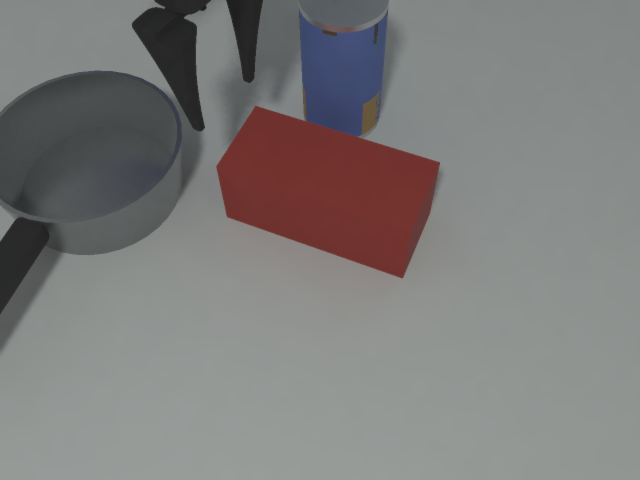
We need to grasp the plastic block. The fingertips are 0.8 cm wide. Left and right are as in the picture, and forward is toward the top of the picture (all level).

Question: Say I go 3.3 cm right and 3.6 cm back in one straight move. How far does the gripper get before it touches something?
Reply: All the way
